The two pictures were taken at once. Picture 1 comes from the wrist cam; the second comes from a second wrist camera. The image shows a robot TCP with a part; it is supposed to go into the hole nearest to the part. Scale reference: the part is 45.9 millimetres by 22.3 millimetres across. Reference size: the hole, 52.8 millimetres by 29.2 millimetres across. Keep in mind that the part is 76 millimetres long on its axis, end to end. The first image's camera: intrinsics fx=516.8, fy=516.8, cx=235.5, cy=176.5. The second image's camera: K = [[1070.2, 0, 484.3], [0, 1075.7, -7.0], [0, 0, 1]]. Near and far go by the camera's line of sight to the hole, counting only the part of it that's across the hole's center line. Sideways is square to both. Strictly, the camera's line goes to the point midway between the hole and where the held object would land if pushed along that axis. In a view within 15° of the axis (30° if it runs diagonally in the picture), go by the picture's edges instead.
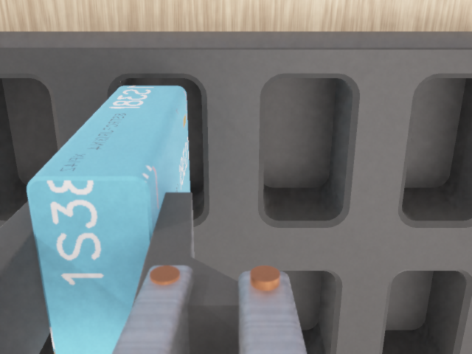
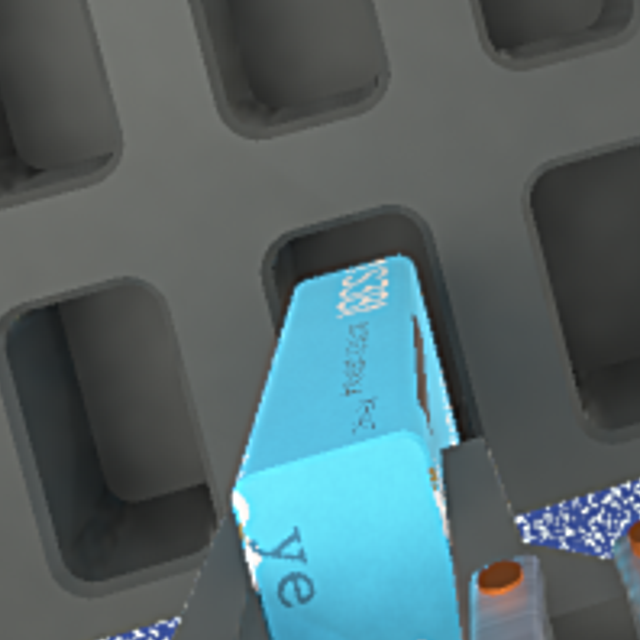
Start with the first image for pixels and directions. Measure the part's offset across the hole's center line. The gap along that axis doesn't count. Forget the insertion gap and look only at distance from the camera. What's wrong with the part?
Too close to the camera.

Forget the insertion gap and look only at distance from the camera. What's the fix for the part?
Move it away from the camera.

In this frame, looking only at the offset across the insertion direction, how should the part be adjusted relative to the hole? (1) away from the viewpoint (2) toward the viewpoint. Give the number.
1

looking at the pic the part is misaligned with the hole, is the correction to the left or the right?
to the right

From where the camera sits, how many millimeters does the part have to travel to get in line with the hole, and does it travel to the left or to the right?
1.8 mm, to the right
